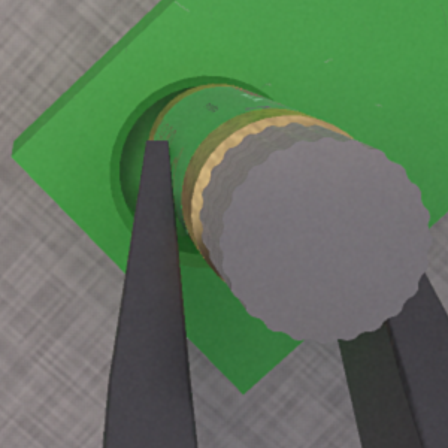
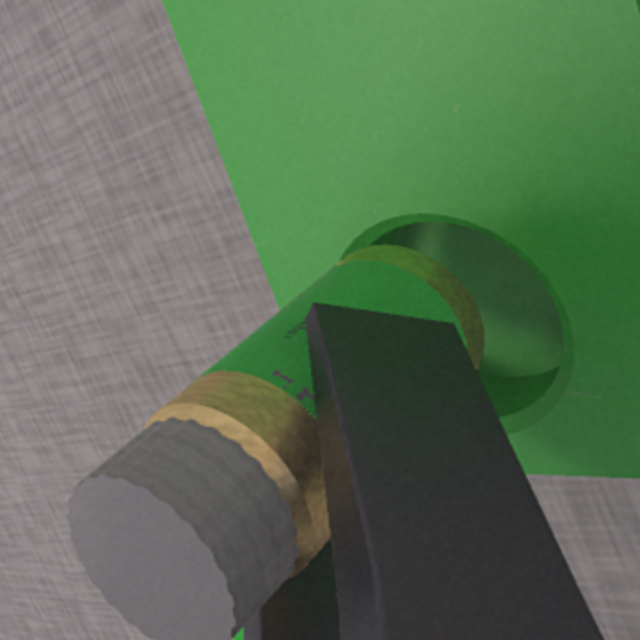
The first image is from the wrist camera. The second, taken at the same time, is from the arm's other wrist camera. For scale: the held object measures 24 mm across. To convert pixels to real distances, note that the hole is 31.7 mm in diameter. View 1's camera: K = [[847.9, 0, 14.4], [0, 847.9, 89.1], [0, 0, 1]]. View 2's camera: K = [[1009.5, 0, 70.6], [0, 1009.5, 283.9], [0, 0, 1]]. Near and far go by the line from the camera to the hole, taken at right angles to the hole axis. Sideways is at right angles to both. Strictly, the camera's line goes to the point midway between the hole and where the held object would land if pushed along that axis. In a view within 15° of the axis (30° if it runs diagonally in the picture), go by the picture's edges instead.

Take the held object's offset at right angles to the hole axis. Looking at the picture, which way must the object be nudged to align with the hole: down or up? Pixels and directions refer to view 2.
Down

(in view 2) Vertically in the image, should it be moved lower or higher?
Lower

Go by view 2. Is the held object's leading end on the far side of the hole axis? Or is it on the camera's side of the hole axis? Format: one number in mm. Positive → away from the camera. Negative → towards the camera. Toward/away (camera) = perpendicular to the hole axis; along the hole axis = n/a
0.5

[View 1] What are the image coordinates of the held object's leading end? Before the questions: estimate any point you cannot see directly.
(213, 149)

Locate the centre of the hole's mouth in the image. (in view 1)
(207, 172)

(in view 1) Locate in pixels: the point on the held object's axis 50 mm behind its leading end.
(296, 218)

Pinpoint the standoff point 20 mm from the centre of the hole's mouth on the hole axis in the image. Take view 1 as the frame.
(232, 196)

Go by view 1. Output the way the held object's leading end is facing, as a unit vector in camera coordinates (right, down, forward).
[0.03, -0.10, 0.99]

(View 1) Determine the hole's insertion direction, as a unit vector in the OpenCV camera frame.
[0.02, -0.09, 1.00]

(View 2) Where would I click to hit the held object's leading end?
(407, 315)

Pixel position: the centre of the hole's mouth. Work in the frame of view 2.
(442, 329)

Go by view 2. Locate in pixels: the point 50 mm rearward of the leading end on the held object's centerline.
(202, 512)

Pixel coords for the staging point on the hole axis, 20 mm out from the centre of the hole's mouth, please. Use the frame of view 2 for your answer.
(375, 397)

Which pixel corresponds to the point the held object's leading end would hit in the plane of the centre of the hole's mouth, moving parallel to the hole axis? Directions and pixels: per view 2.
(415, 308)

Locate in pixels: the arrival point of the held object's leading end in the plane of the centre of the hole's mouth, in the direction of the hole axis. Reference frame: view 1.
(210, 147)

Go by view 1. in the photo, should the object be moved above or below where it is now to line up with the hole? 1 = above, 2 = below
2
